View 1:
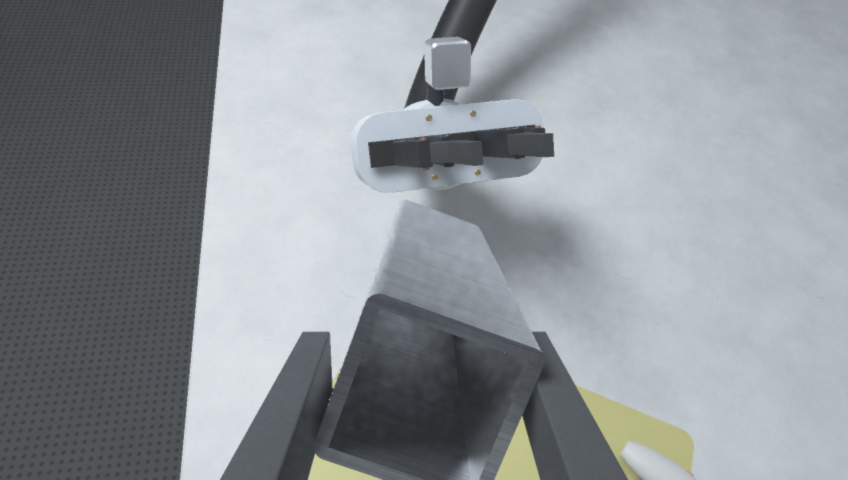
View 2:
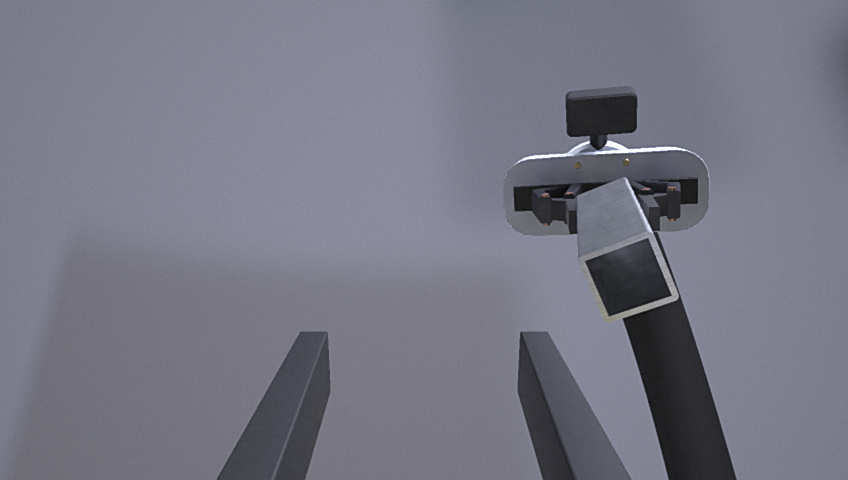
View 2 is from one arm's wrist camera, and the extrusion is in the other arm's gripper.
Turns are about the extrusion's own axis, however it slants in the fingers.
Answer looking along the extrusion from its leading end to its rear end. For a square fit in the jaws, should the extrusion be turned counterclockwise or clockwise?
clockwise
